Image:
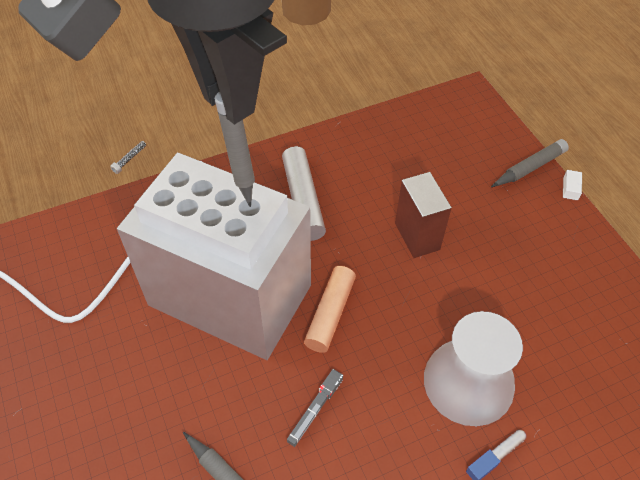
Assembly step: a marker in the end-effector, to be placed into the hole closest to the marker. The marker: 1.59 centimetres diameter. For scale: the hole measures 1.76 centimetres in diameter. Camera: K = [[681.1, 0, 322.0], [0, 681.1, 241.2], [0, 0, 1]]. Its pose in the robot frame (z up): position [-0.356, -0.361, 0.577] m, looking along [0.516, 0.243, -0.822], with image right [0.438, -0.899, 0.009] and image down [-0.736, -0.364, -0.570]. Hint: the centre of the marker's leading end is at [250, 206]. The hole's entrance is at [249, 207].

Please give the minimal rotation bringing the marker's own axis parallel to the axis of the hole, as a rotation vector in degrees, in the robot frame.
[6, -2, 0]

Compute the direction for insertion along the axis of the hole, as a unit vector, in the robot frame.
[0.00, 0.00, -1.00]

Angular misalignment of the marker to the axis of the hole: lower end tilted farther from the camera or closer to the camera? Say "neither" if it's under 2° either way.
Closer
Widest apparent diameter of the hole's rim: 22 px
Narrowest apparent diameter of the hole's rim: 17 px
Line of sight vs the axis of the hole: 38°
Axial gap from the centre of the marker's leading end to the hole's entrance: 0 mm
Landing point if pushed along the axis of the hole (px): [250, 206]
